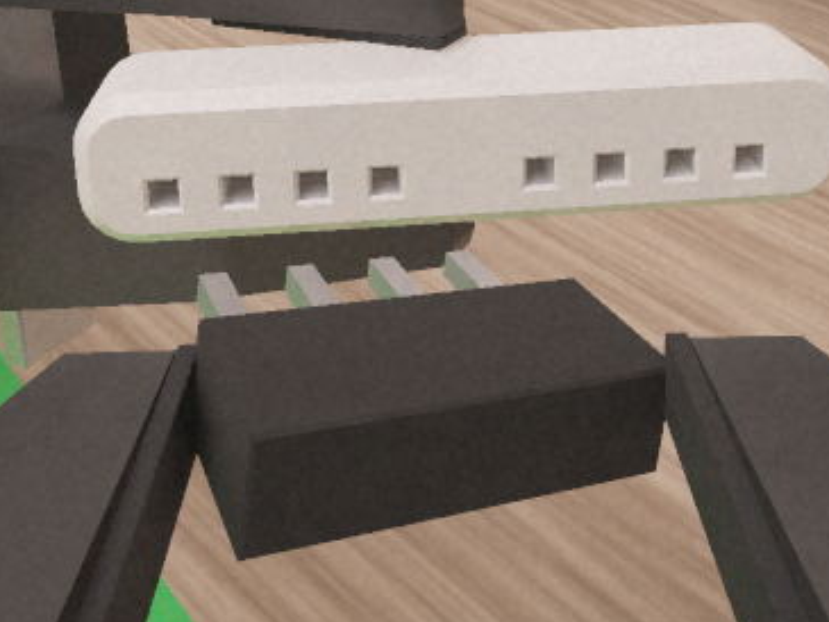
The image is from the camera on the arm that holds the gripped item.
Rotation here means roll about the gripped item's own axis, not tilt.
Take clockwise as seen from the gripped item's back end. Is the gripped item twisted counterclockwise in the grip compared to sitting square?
no
